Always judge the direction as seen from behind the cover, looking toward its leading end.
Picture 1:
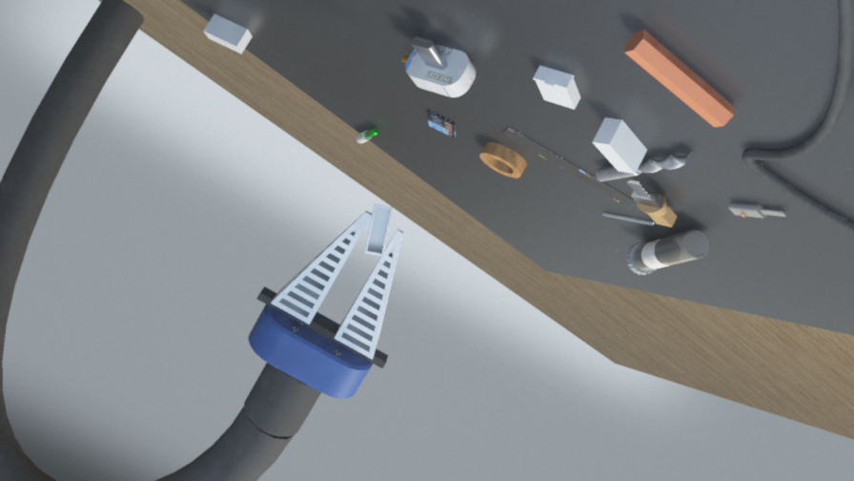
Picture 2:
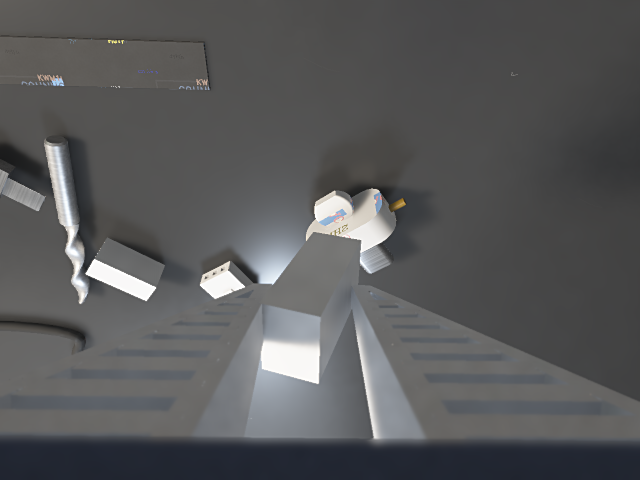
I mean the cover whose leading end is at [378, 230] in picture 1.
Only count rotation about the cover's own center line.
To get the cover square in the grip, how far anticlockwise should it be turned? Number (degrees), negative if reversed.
19
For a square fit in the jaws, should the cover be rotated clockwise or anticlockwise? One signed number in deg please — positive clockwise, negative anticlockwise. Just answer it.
-19
